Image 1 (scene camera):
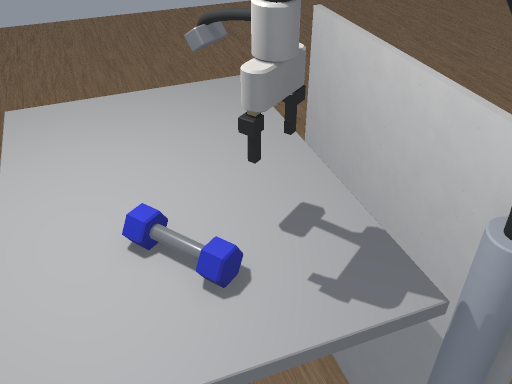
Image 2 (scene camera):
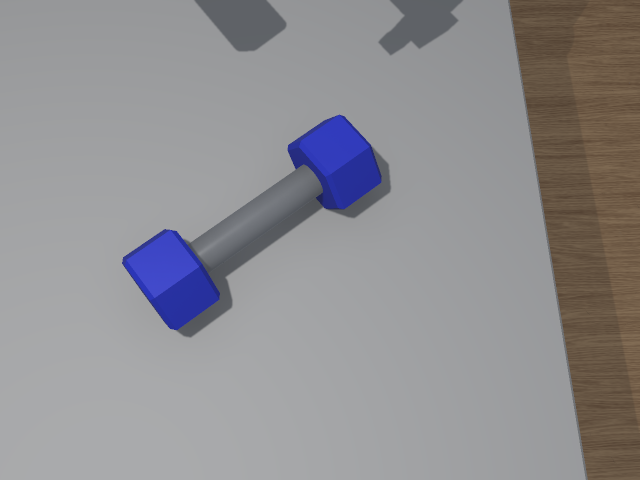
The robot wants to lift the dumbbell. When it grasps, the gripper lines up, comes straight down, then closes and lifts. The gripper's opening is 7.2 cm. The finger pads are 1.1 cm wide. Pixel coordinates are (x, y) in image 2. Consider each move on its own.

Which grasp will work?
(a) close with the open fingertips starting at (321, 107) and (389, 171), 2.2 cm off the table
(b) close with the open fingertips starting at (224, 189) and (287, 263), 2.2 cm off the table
(b)
